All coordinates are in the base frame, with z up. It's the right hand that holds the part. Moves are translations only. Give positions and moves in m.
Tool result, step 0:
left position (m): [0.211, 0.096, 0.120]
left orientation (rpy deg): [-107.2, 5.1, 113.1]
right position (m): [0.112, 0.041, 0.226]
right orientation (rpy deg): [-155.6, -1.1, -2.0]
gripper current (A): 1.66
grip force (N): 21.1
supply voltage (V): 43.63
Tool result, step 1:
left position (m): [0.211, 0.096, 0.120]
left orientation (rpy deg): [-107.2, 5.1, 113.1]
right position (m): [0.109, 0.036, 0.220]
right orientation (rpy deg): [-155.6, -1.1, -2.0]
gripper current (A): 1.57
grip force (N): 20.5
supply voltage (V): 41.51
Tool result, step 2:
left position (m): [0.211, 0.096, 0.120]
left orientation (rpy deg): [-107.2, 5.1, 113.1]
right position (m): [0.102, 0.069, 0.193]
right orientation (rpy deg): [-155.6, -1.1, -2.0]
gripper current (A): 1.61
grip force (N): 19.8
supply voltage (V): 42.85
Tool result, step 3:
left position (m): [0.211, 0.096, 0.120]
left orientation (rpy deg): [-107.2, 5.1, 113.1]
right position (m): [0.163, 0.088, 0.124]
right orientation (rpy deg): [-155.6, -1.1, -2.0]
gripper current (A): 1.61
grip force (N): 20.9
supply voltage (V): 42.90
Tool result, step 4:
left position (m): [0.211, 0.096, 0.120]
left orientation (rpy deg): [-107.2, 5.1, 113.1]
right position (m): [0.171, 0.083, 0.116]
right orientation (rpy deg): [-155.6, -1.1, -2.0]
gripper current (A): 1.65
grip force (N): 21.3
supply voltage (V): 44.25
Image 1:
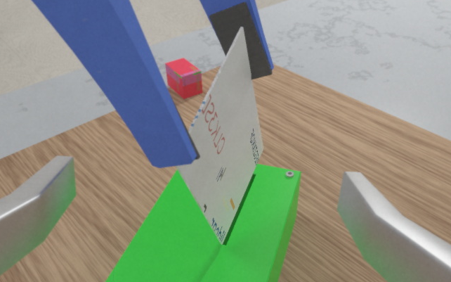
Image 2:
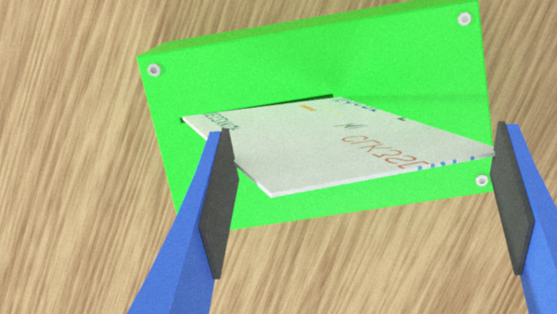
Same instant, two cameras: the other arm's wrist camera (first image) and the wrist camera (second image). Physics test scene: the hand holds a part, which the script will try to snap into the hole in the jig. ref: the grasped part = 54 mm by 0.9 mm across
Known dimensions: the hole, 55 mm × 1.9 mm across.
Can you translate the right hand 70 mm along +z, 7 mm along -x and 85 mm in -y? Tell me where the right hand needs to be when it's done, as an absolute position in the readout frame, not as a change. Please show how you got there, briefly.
Now at [0.171, 0.083, 0.116]
Move by [-0.007, -0.085, 0.070]
x: 0.171 - 0.007 = 0.164
y: 0.083 - 0.085 = -0.002
z: 0.116 + 0.070 = 0.186
=> [0.164, -0.002, 0.186]
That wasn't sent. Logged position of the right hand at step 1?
[0.109, 0.036, 0.220]
